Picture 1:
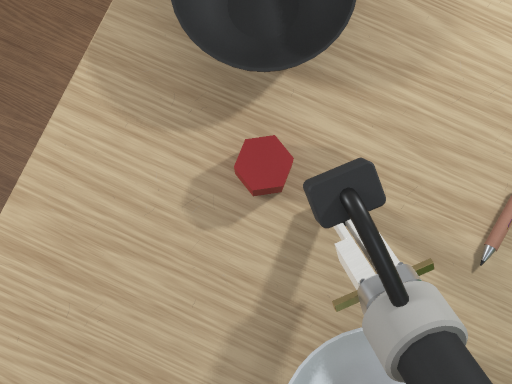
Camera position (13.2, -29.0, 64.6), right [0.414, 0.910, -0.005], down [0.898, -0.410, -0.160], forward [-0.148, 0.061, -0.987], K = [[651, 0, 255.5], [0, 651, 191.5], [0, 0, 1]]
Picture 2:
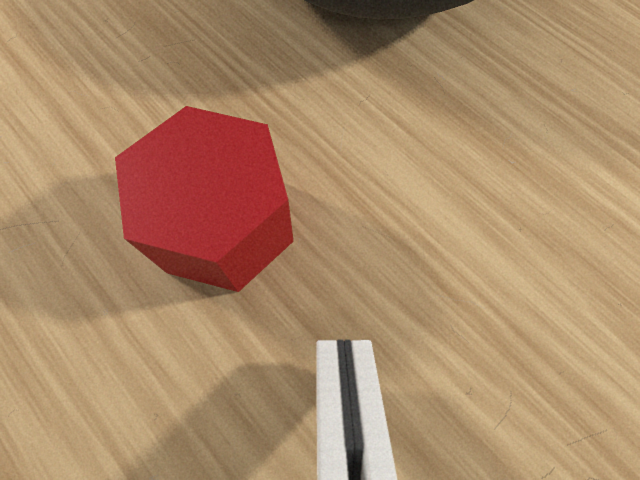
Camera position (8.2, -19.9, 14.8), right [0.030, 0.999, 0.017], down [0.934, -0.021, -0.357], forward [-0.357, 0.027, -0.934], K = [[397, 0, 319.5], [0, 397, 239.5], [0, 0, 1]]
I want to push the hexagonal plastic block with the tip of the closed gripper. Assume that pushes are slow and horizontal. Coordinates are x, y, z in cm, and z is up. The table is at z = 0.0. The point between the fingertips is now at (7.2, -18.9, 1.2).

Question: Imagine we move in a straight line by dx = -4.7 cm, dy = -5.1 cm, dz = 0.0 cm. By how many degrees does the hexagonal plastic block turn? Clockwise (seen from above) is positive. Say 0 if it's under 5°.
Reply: 37
